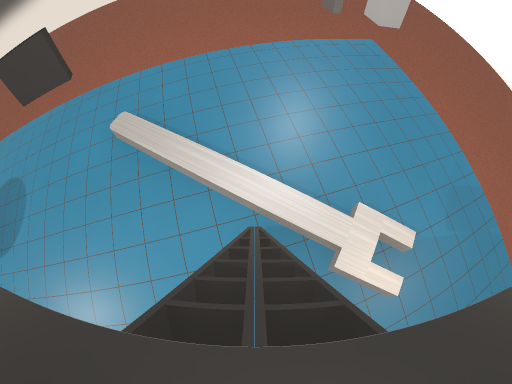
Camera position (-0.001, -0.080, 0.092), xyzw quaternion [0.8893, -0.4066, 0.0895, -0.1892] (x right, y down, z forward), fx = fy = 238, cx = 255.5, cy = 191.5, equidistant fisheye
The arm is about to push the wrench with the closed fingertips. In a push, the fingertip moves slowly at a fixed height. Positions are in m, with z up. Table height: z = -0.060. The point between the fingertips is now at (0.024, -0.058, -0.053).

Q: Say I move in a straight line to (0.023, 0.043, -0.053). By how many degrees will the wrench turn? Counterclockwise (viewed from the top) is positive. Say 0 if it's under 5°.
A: 0

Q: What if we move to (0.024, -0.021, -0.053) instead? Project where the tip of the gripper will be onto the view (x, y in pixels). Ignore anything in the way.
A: (212, 203)

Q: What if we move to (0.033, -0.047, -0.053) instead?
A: (249, 217)

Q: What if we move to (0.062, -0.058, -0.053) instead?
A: (292, 197)
